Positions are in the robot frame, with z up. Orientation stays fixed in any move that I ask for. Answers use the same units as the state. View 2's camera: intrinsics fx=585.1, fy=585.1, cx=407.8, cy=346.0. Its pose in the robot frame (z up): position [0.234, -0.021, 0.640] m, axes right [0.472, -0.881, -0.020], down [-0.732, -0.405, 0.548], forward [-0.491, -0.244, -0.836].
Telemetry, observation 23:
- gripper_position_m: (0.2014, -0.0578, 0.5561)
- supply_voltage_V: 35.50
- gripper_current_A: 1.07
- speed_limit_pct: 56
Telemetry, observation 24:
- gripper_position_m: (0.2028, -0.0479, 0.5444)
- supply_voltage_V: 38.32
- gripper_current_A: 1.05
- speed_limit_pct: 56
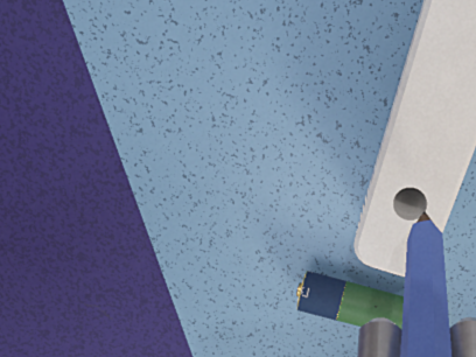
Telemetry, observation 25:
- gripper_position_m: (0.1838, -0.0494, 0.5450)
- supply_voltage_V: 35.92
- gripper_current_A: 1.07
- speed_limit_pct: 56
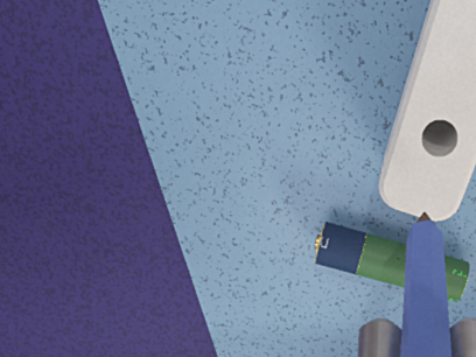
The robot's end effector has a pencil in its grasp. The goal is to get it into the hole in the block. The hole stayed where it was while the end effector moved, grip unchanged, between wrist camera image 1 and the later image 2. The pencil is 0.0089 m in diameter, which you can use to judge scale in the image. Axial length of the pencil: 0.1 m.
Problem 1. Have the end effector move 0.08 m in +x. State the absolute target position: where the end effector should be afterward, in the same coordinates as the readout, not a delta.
(0.2638, -0.0494, 0.5450)

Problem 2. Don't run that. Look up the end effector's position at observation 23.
(0.2014, -0.0578, 0.5561)
